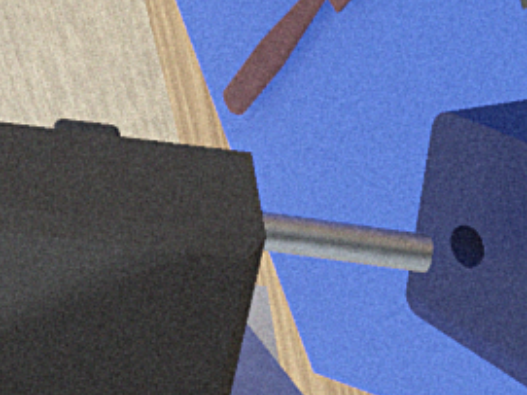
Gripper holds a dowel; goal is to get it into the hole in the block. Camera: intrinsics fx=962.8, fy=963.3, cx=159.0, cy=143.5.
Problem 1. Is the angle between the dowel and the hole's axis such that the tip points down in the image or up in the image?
Down
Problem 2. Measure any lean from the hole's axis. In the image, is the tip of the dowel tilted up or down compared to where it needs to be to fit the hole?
down
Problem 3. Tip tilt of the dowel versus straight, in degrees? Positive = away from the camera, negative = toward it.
-22°
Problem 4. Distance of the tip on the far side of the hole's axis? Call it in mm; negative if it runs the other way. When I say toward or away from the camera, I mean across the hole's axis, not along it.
-1.1
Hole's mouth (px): [466, 246]
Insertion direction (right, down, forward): [0.87, -0.13, 0.49]
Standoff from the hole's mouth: 7.7 mm
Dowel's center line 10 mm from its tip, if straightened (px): [359, 269]
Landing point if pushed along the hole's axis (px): [472, 241]
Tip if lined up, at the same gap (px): [420, 258]
